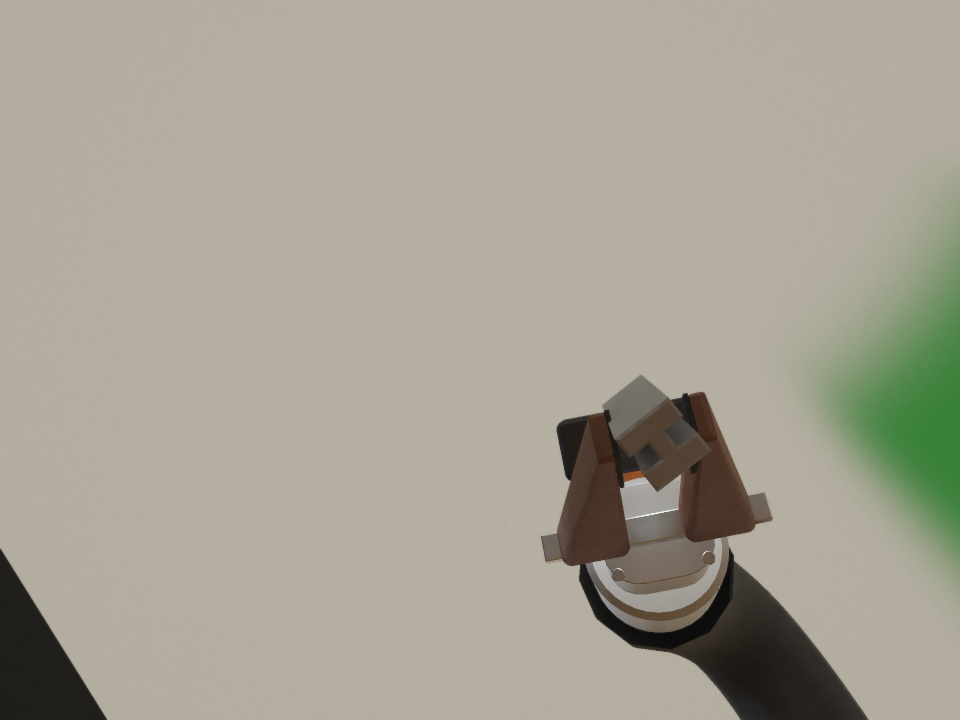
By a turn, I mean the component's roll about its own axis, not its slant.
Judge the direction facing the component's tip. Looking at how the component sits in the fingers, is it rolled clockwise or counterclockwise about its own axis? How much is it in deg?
Counterclockwise, 26.4°

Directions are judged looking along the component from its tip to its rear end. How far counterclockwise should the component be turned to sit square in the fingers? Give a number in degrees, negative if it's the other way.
-26.4
